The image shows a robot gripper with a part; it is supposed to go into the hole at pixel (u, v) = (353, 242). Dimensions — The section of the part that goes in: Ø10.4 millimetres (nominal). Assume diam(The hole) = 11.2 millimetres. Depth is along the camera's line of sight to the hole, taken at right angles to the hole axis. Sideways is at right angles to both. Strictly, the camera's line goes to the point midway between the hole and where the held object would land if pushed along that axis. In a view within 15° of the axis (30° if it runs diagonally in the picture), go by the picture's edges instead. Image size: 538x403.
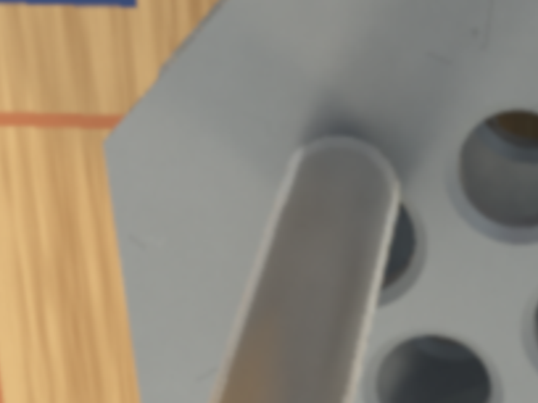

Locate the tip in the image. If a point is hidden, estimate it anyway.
[343, 183]
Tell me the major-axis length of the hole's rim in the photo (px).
124 px
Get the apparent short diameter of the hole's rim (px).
112 px
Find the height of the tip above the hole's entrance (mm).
1.7 mm
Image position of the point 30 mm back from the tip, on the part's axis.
[292, 365]
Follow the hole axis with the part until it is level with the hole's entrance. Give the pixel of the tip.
[345, 177]
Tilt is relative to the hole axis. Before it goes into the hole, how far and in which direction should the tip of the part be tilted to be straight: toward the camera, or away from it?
8° away from the camera
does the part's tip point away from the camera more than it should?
no
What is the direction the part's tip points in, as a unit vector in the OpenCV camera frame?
[0.03, -0.61, 0.79]
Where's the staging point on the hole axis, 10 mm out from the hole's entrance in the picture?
[338, 283]
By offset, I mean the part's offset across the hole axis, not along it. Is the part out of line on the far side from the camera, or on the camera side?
On the camera side, 5.6 mm.
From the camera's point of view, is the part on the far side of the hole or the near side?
The near side
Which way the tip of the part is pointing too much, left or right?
It points too much to the left.
